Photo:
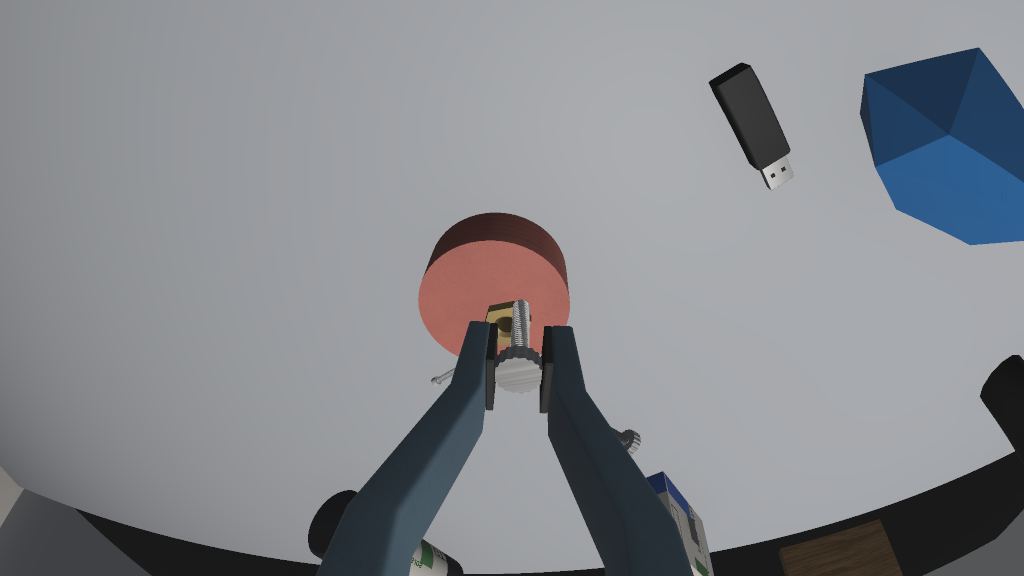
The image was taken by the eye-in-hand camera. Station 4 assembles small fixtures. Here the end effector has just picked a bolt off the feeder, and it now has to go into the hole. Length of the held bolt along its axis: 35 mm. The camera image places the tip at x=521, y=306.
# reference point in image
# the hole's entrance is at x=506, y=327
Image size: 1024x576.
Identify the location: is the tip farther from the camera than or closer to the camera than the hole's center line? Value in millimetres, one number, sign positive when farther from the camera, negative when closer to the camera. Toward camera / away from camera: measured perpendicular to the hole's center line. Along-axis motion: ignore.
-18.5

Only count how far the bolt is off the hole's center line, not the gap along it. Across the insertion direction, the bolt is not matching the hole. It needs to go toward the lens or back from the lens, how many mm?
Back from the lens, 18.5 mm.

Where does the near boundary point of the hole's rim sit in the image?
x=507, y=319

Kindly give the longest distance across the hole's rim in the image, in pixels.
19 px

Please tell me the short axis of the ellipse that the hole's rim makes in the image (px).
15 px

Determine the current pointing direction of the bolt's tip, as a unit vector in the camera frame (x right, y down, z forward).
[0.04, -0.54, 0.84]

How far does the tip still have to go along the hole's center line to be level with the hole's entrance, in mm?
11.7 mm

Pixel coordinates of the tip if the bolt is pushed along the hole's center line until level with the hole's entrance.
x=522, y=287
